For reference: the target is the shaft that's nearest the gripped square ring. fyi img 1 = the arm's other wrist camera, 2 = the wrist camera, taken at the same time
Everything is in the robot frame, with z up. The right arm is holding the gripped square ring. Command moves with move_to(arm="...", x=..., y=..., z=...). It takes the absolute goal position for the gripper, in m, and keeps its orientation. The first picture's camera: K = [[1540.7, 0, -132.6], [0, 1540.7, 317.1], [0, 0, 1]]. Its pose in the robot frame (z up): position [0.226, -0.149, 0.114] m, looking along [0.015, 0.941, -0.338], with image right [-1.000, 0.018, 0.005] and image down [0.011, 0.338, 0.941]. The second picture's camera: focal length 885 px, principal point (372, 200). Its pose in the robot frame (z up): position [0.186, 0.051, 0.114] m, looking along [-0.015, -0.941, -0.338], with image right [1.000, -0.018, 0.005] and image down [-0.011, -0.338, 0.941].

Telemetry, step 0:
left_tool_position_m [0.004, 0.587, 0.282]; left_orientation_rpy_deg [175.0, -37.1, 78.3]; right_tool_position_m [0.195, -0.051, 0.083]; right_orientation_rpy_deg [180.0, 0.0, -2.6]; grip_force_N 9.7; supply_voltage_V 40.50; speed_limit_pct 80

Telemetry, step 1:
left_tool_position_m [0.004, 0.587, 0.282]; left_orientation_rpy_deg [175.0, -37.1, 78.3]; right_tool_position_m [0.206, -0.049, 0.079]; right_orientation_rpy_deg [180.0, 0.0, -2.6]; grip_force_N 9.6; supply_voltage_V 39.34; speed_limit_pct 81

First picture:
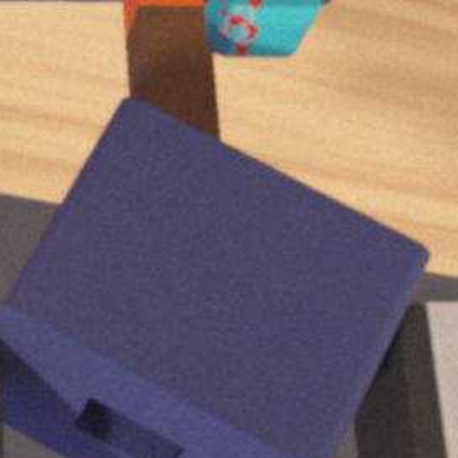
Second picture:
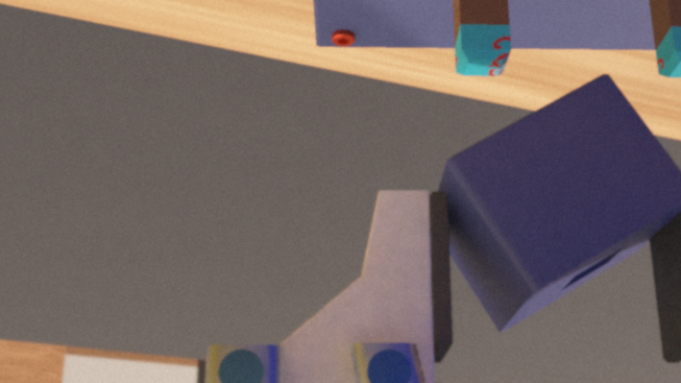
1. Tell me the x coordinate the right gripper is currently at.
0.206 m
